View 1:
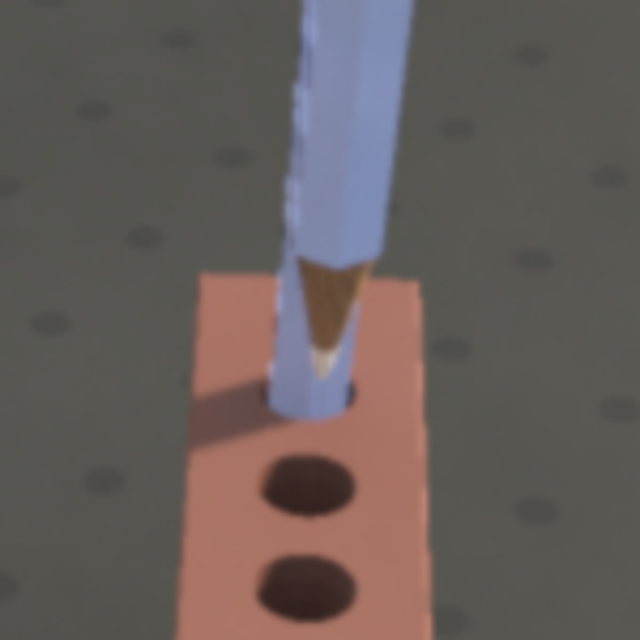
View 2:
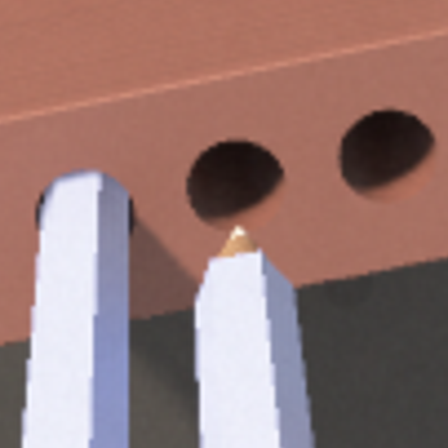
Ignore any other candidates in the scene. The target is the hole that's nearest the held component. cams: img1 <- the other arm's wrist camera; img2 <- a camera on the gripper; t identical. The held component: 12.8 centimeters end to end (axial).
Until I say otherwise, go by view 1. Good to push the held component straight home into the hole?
Yes. It's lined up and straight, so push it straight in.
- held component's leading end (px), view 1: (321, 376)
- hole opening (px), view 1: (306, 485)
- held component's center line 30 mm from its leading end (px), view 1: (358, 37)
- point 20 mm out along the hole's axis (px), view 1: (328, 288)
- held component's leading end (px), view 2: (238, 232)
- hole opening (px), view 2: (236, 186)
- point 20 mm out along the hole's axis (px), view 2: (244, 276)
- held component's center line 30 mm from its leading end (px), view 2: (251, 387)
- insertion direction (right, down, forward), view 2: [-0.01, -0.35, 0.94]
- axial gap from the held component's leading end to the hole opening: 0.0113 m
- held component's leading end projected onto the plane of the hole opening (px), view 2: (234, 184)
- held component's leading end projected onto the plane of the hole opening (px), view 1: (309, 484)
